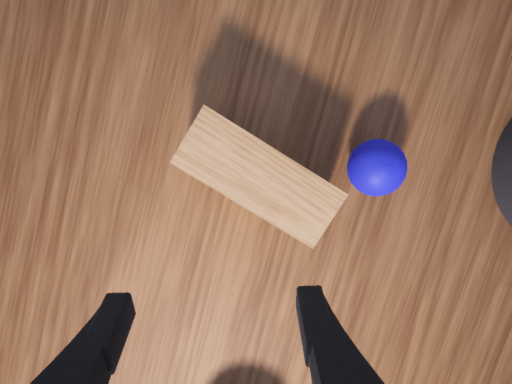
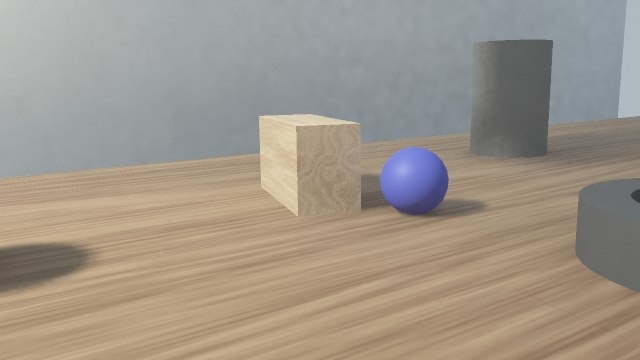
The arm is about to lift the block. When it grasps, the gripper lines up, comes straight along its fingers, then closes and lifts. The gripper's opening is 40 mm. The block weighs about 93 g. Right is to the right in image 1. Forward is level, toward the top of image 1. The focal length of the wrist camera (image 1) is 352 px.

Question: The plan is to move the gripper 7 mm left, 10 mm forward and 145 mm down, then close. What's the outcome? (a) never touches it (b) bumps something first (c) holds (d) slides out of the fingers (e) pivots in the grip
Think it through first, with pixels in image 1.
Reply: Open fingertips: (195, 190) and (256, 188)
Their height above the table: 8 mm
Way in: a finger hits the block at (268, 222).
Answer: b

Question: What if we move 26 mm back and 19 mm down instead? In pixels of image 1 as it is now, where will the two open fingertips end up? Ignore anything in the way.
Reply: (158, 356) and (286, 351)

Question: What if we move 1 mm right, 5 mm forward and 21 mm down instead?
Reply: (160, 257) and (291, 252)

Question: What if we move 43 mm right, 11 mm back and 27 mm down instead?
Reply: (293, 298) and (414, 294)

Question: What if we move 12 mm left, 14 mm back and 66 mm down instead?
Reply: (158, 267) and (249, 264)

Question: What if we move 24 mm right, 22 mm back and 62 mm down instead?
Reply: (238, 287) and (331, 284)

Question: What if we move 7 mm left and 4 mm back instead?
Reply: (108, 319) and (269, 313)

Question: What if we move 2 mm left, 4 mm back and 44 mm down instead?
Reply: (167, 261) and (274, 257)
